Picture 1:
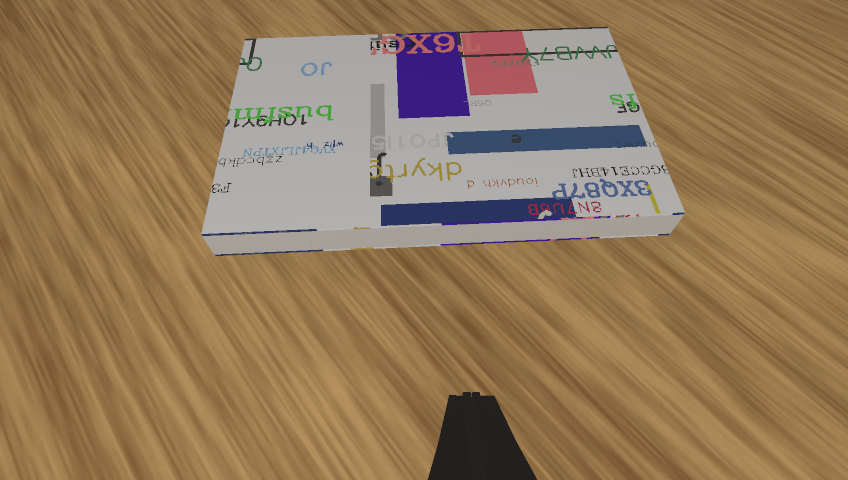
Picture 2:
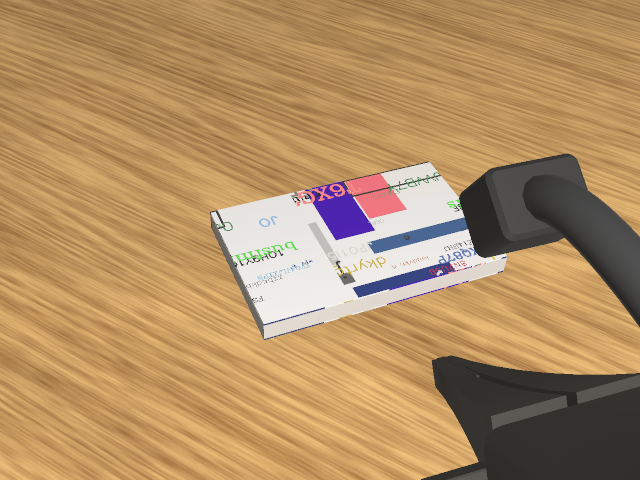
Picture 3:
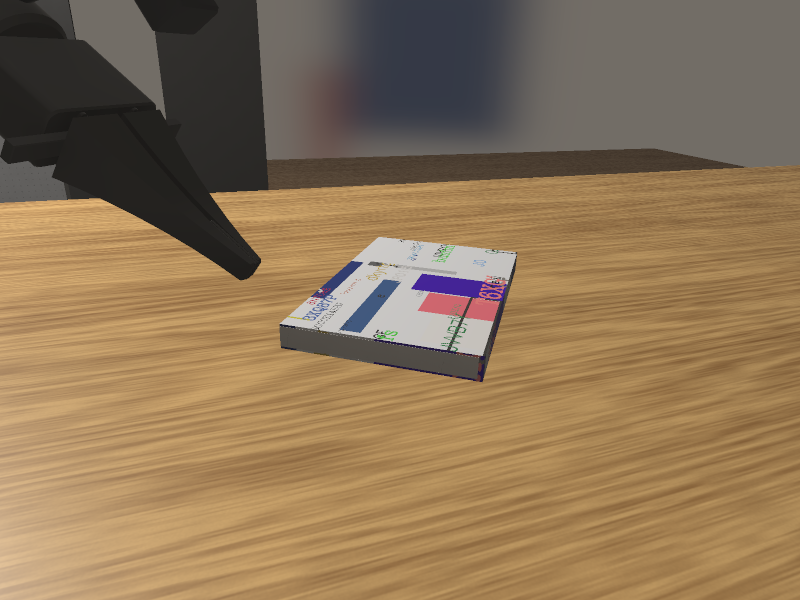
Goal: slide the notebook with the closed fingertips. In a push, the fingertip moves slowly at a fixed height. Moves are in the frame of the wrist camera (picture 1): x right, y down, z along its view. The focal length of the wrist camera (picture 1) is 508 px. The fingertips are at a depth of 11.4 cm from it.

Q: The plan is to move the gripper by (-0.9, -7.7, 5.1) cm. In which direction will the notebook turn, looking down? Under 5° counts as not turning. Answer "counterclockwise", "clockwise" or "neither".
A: neither

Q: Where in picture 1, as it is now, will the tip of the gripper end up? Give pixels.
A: (429, 123)

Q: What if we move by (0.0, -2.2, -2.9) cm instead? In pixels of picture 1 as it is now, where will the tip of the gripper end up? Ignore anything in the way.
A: (486, 340)
